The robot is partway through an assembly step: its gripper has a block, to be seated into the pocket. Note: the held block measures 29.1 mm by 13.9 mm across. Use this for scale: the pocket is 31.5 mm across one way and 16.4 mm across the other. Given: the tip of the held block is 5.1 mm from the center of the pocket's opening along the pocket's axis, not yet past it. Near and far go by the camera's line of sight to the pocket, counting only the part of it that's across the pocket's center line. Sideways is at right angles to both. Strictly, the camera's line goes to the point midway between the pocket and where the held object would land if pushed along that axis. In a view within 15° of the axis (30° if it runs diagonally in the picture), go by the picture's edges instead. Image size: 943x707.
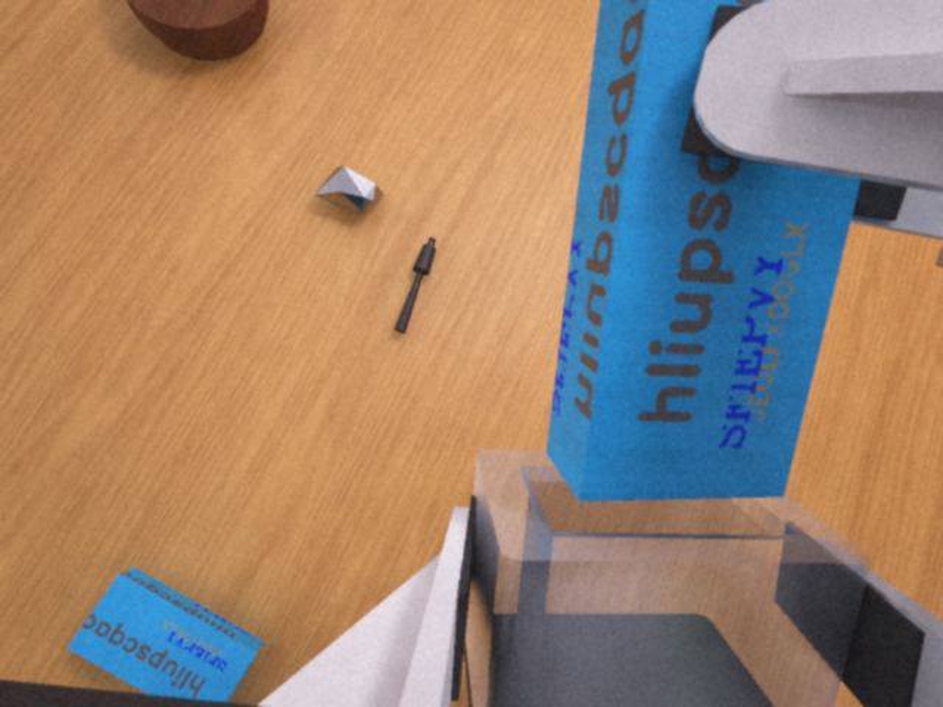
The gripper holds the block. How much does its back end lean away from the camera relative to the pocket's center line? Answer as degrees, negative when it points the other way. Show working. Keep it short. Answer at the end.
If it were straight, the block would be seen about 68° from end-on
It's seen about 66° from end-on
Its back end leans 68 - 66 = 2° towards the camera, so its tip points away from the camera
Answer: -2
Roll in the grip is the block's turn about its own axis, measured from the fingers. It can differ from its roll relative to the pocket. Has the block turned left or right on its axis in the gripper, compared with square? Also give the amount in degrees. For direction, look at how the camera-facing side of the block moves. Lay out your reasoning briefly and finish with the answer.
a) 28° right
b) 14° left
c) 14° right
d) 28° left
Across its tip, its midline runs from [561, 475] to [749, 473]
Square in the fingers, that would run from [557, 453] to [771, 497]
So it's rolled about 28° right
Answer: a
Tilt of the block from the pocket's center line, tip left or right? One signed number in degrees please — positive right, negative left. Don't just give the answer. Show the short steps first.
Tip at [658, 474]
30 mm back along its center line: [696, 261]
If it were straight, that would be at [692, 260]
The difference has a component of 4.3 px right
At about 8.3 px/mm, that's 4.3 / 8.3 = 0.5 mm
Its back end leans asin(0.5 / 30) = 1° that way, so its tip points left
Answer: -1
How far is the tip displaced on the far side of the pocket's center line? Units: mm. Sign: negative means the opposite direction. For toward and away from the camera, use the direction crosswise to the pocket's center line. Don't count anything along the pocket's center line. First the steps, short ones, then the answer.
Tip at [658, 474], pocket at [645, 497]
Gap along the axis ≈ 5.1 mm
Pushed straight in, it lands at [653, 507]
Its miss has a component of 8.2 px towards the camera
Scale that way ≈ 2.95 px/mm
Offset = 8.2 / 2.95 = 2.8 mm
Answer: -2.8
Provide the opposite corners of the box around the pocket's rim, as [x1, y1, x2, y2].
[531, 470, 778, 527]
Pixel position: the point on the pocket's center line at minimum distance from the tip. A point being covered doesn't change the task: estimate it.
[650, 465]
